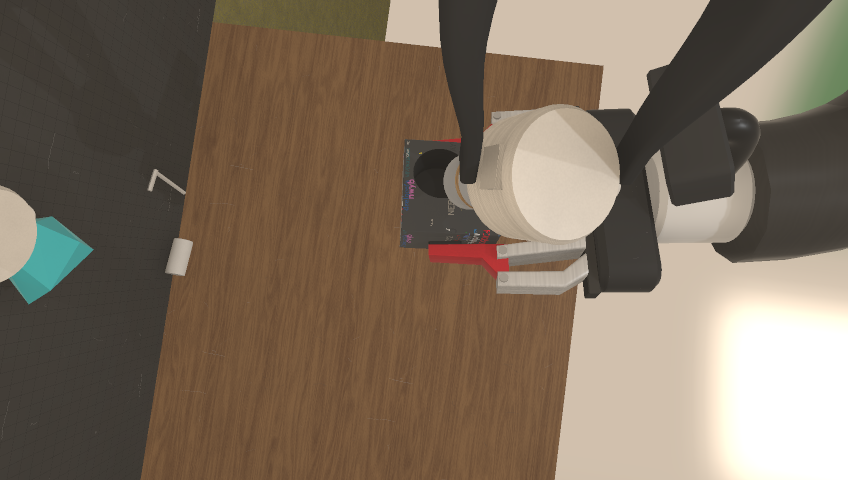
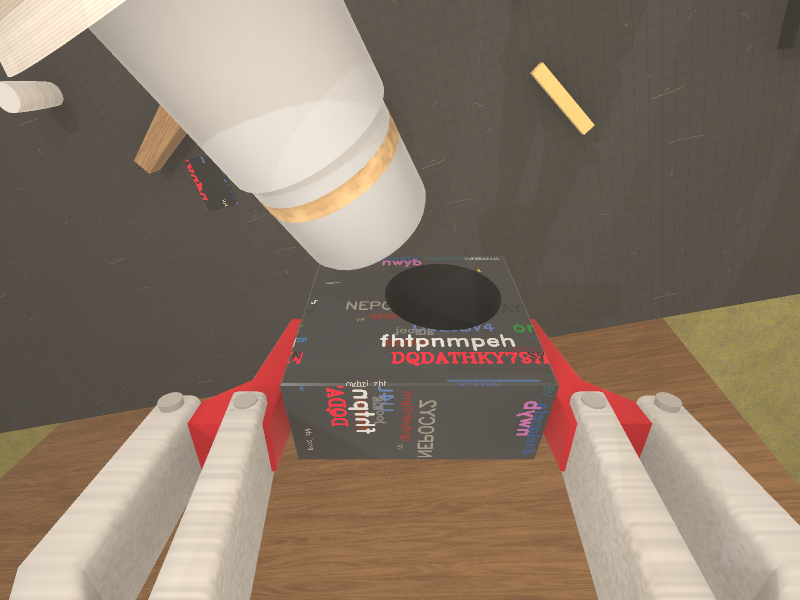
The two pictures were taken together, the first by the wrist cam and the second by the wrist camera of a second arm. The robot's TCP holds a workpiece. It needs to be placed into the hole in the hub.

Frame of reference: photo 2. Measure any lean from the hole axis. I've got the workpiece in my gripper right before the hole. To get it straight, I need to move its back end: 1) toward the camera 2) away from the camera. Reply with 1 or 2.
2
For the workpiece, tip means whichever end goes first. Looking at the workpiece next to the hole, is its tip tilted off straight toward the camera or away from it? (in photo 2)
Its tip is tilted off away from the camera.
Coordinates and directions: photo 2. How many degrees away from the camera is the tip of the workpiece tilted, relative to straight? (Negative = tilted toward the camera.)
20°
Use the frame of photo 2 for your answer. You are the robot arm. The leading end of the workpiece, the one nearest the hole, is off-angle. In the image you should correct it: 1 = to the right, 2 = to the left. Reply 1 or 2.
2
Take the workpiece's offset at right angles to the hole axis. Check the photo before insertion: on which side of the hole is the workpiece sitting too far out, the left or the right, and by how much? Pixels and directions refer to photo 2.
The left, 18 mm
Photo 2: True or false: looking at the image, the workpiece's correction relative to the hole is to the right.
True
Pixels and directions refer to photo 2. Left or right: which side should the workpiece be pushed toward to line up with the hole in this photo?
right
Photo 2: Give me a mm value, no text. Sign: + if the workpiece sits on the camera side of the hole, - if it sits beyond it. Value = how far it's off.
11
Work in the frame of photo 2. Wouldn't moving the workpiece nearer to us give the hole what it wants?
No
